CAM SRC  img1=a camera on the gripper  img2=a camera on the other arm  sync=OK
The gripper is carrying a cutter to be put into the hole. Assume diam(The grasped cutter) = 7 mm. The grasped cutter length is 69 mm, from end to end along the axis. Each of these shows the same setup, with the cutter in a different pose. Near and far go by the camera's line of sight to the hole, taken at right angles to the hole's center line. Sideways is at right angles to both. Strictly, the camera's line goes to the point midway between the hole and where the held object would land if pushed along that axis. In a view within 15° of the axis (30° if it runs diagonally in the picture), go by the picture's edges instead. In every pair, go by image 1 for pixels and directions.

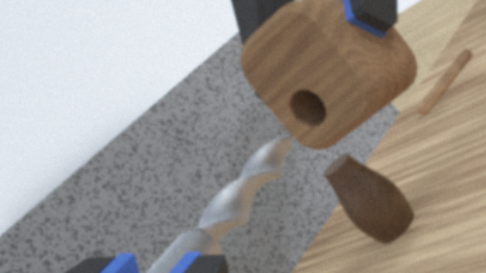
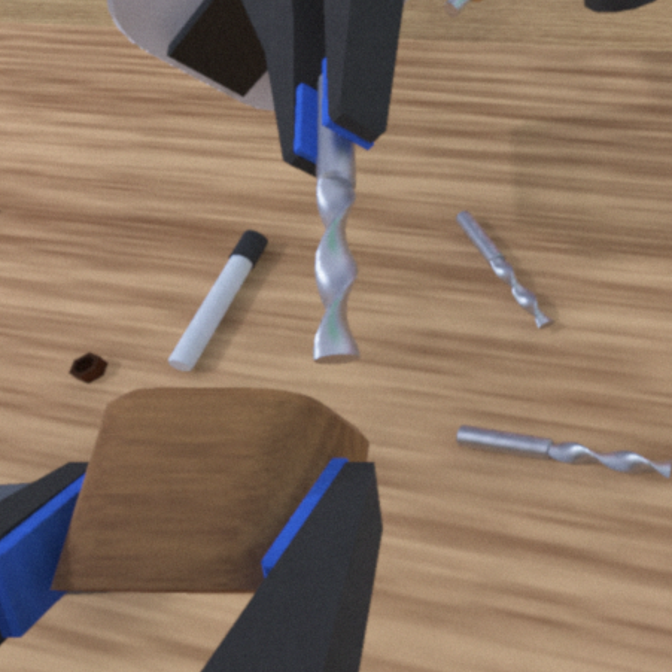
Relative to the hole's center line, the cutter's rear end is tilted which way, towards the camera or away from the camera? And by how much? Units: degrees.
towards, 13 deg
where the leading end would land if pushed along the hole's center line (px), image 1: (311,128)
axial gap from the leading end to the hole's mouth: 11 mm

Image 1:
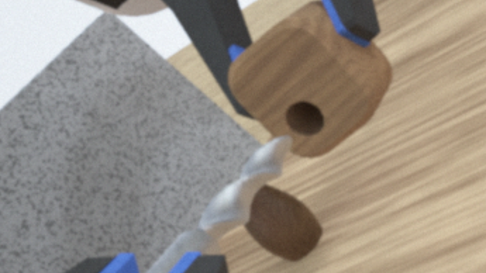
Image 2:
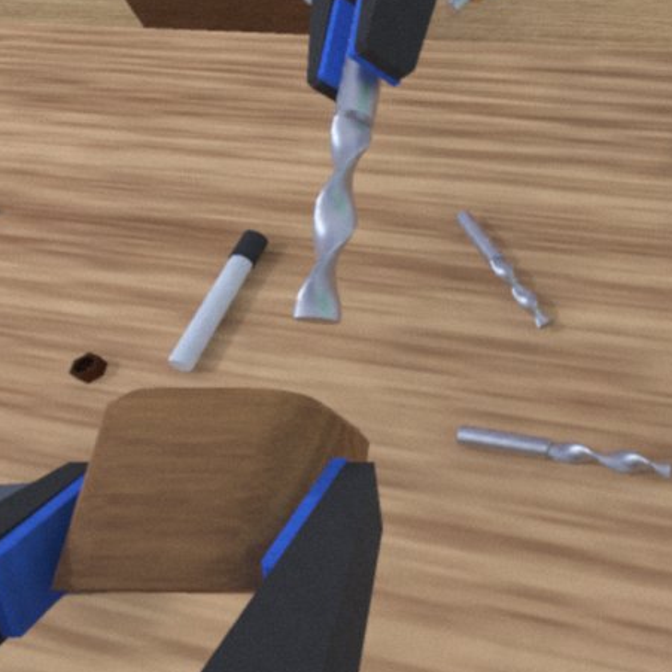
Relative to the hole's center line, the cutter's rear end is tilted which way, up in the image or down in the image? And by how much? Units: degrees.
0 deg
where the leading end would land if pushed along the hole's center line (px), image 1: (304,119)
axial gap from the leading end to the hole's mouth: 16 mm
